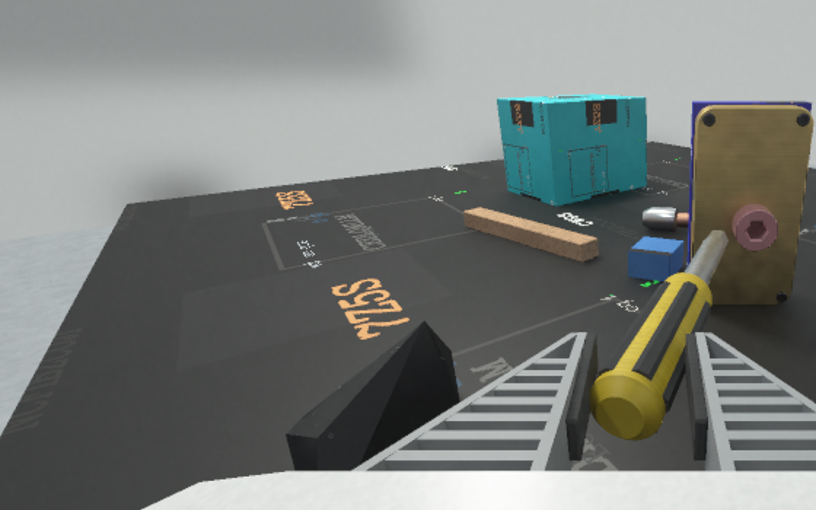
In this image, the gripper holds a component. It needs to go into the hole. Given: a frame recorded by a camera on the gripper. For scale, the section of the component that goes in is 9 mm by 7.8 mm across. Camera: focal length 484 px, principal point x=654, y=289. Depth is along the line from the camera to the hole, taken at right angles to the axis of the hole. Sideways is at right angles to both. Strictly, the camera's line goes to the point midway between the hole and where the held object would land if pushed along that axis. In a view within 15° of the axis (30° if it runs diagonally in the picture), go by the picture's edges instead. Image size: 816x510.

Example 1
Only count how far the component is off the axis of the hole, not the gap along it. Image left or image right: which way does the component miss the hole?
Image left

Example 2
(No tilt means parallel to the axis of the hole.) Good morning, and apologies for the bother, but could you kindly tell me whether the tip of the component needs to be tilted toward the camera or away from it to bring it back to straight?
Toward

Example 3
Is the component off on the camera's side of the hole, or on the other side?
the camera's side

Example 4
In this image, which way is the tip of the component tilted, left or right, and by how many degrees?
Right, 14 degrees
